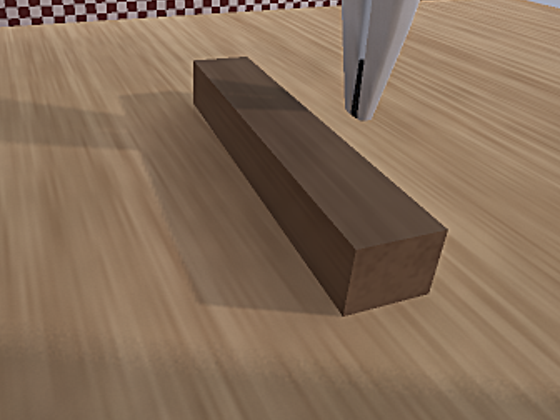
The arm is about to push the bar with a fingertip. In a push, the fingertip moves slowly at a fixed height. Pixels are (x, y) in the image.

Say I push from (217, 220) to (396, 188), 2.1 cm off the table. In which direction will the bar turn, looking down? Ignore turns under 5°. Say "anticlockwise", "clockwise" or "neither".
anticlockwise

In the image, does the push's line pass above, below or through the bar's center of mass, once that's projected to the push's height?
Below it

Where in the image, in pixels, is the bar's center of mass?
(279, 146)
